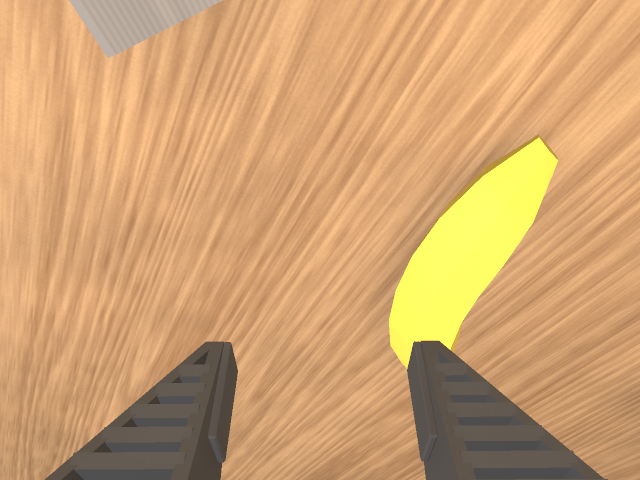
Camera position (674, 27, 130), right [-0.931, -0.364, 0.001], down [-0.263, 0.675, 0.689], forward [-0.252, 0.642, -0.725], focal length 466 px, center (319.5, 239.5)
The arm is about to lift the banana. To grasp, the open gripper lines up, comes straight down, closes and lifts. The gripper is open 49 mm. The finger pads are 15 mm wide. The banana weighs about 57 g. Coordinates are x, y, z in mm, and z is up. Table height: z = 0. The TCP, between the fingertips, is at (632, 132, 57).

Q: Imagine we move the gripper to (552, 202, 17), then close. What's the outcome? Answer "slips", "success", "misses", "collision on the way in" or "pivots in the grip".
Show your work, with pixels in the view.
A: Open fingertips: (372, 390) and (474, 389)
Their height above the table: 17 mm
Way in: clear.
Between the pads: nothing. They close 4 mm short of it.
Answer: misses

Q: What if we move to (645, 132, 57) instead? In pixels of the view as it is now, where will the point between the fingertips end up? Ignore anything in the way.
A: (280, 346)

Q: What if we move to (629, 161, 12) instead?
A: (304, 293)
